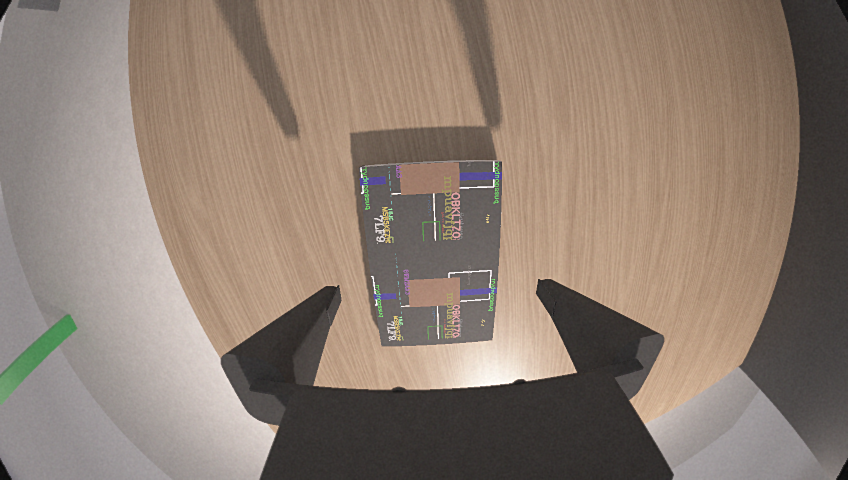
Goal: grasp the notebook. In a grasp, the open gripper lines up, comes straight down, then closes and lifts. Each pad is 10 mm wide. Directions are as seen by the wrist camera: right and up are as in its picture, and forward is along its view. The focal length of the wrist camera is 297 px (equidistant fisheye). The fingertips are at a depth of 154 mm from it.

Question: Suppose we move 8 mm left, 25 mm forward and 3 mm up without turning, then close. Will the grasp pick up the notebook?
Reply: No
